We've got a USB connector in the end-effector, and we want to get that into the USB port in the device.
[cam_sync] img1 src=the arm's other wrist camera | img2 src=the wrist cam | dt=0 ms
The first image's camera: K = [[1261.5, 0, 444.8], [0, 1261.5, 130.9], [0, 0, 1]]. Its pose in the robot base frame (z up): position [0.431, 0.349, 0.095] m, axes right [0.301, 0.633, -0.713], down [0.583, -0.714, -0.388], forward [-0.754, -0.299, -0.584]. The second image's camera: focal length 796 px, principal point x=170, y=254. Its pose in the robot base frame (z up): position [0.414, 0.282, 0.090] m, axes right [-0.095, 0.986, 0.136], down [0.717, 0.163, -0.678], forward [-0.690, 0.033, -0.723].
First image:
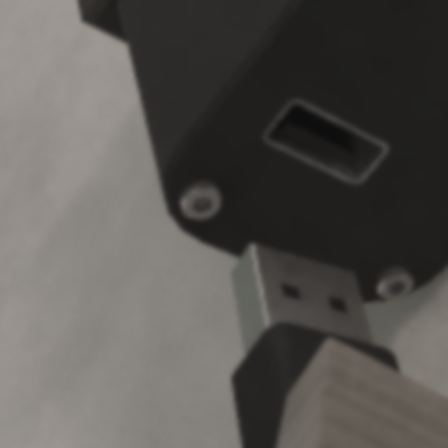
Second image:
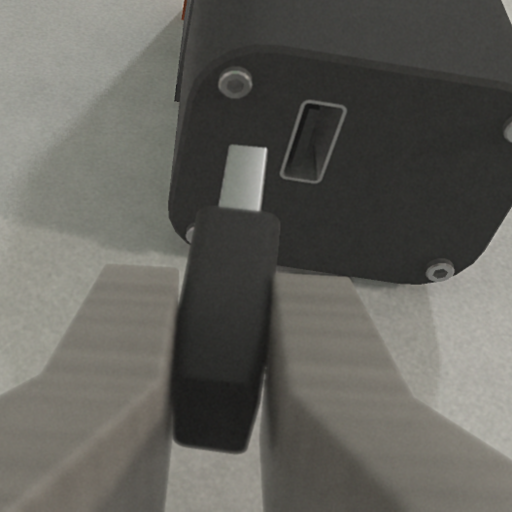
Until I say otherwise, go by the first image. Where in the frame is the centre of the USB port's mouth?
x=327, y=142

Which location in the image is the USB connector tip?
x=293, y=272

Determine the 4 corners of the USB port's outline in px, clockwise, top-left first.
x=294, y=100, x=386, y=148, x=357, y=182, x=264, y=137

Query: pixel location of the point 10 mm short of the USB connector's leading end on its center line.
x=310, y=347

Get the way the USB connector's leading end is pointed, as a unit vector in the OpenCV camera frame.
[-0.25, -0.62, 0.74]

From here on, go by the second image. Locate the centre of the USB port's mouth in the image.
x=311, y=143

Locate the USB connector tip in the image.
x=245, y=184

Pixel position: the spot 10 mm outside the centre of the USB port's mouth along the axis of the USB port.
x=315, y=193

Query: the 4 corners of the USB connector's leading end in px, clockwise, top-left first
x=229, y=143, x=268, y=147, x=259, y=223, x=224, y=219

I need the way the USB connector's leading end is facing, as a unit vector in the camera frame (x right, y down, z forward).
[0.16, -0.69, 0.70]

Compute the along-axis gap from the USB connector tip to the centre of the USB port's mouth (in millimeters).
11.4 mm

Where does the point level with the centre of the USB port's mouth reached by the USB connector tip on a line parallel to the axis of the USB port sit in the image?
x=246, y=127

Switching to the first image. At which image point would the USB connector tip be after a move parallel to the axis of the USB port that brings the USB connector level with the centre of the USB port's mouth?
x=269, y=201

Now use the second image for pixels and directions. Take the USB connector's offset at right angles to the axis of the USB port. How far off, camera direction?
3.2 mm too close to the camera.

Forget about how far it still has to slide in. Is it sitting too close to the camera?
Yes

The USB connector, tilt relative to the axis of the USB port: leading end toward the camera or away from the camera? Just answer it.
away

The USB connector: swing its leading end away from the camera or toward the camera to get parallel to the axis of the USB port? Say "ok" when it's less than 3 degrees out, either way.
ok

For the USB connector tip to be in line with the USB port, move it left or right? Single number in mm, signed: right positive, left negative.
8.6

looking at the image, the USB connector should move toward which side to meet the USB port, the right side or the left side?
the right side

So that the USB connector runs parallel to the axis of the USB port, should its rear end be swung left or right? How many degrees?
right, 5 degrees

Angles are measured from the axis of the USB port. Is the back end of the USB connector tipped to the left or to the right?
left

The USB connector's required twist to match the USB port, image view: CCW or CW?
CW

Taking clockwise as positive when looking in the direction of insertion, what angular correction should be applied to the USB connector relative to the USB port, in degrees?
8°

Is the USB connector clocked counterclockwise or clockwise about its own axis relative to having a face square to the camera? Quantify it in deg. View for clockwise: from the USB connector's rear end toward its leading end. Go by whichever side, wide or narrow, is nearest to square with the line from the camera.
counterclockwise, 2 degrees

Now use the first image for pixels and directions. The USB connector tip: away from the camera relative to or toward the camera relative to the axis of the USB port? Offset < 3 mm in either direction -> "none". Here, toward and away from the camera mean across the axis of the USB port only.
away

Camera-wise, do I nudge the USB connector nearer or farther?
nearer
